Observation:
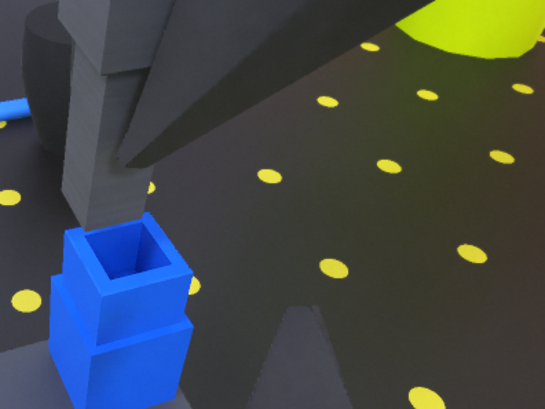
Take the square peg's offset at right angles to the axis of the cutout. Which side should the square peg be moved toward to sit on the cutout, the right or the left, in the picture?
right
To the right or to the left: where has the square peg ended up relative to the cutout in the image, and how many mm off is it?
To the left, 6.4 mm
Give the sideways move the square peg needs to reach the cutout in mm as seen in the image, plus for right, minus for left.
+6.4 mm
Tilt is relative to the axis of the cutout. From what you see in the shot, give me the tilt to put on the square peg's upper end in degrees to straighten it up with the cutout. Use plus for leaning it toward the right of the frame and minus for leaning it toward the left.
-3°
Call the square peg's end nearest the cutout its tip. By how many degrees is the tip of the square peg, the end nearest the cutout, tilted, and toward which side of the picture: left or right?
3° to the left
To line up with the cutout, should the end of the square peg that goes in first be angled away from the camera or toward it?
toward
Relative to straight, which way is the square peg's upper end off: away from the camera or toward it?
Its upper end is off toward the camera.
